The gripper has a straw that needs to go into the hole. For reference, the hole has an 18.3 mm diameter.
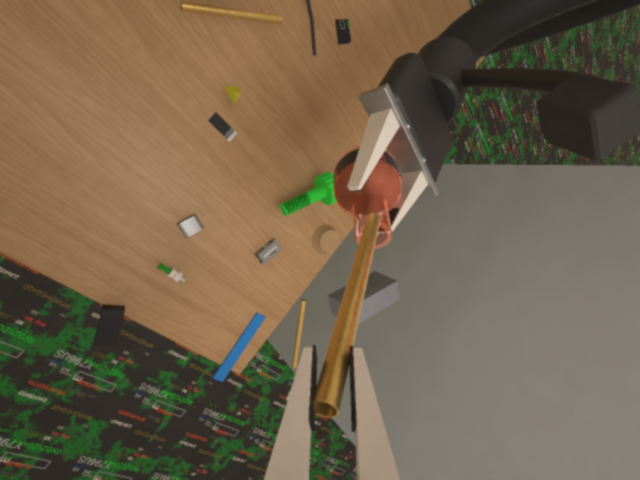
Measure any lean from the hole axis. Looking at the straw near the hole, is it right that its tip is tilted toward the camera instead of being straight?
No
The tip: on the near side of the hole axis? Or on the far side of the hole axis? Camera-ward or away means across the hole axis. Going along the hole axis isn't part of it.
near side
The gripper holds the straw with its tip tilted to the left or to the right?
The tip is tilted to the right.
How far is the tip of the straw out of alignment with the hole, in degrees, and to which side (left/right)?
10 degrees, right
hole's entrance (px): (373, 236)
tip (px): (373, 219)
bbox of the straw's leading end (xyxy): [366, 213, 380, 225]
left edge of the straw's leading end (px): (366, 219)
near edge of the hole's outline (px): (372, 226)
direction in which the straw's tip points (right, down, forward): [0.26, -0.52, 0.81]
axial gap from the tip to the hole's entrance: 1.4 mm
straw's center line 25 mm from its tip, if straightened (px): (377, 247)
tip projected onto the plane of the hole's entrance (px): (373, 217)
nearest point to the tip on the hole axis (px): (373, 238)
